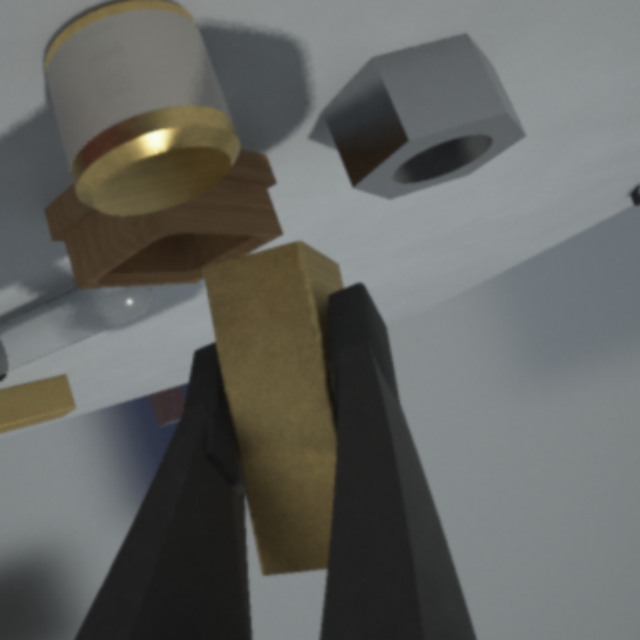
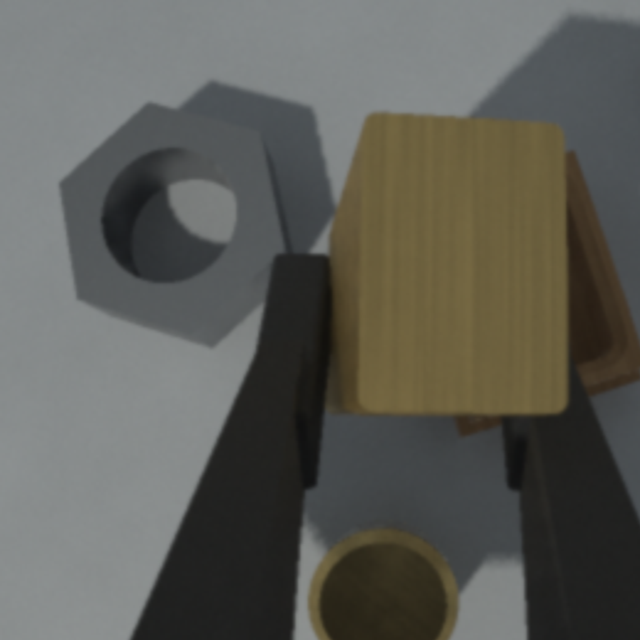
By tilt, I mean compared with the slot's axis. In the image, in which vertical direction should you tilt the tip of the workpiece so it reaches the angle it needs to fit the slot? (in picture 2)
Down
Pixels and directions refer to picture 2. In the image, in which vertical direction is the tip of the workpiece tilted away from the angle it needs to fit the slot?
Up
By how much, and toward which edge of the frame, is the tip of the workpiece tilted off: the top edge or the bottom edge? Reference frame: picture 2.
2° toward the top edge
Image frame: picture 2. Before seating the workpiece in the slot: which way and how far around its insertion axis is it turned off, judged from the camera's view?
clockwise 18°
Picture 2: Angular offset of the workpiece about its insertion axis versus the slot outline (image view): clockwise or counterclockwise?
clockwise
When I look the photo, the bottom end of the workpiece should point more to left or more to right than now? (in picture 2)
right
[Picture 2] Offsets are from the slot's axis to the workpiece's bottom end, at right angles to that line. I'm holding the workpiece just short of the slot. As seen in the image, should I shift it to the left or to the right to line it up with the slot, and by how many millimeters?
To the right, 23 mm
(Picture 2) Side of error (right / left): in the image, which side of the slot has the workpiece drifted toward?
Left
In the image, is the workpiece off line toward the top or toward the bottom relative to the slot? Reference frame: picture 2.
Toward the bottom
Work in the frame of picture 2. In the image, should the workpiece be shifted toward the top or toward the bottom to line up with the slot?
Toward the top
